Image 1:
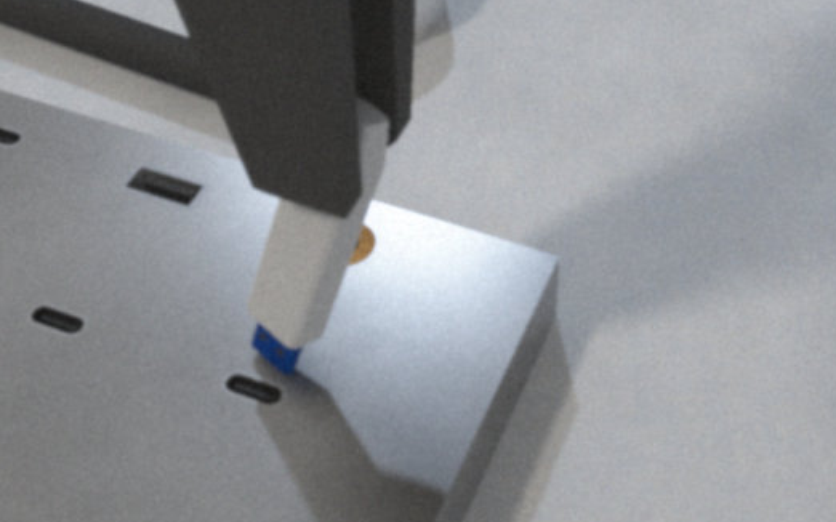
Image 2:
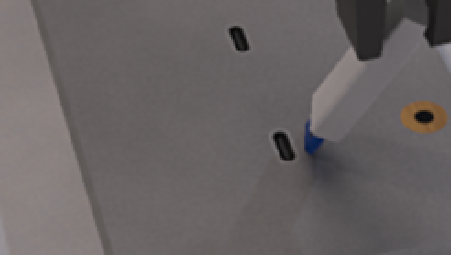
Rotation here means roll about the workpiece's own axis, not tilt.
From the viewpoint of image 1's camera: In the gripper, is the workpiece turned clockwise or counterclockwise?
clockwise
